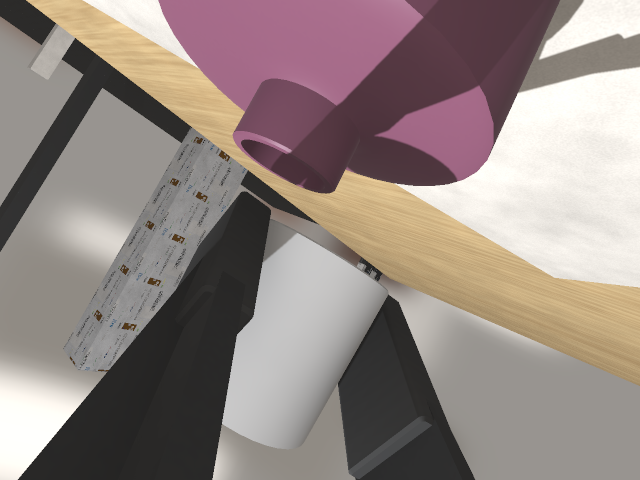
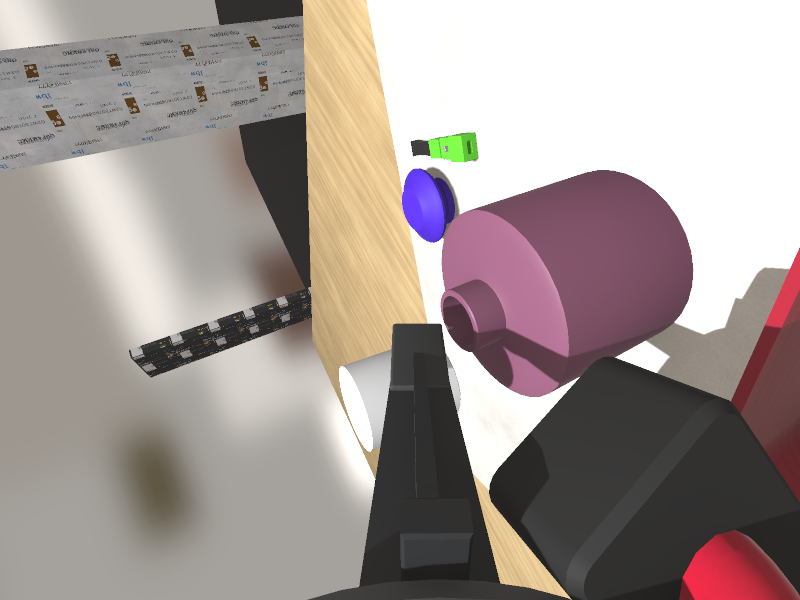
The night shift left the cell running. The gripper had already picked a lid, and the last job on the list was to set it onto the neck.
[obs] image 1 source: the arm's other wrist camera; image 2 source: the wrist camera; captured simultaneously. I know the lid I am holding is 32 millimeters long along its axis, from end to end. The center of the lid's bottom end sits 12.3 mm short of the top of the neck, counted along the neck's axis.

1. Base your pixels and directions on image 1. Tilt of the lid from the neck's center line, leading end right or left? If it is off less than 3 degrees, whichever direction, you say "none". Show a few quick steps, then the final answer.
Leading end at (326, 255)
30 mm back along its center line: (246, 388)
If it were straight, that would be at (257, 394)
The difference has a component of 12.0 px left
At about 5.15 px/mm, that's 12.0 / 5.15 = 2.3 mm
Its rear end leans asin(2.3 / 30) = 4° that way, so its leading end points right
Answer: Right
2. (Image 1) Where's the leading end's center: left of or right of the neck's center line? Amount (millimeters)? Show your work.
Leading end at (326, 255), neck at (283, 166)
Gap along the axis ≈ 12.3 mm
Pushed straight on, it lands at (353, 202)
Its miss has a component of 78.7 px right
Scale that way ≈ 4.85 px/mm
Offset = 78.7 / 4.85 = 16.2 mm
Answer: 16.2 mm right
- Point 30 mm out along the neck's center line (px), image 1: (212, 298)
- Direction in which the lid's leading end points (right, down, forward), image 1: [0.52, -0.85, 0.12]
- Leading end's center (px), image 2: (438, 376)
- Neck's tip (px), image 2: (457, 321)
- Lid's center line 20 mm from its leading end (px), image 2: (387, 395)
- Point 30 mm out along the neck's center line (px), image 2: (381, 354)
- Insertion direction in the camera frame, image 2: [0.87, -0.34, 0.36]
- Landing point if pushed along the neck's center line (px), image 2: (467, 362)
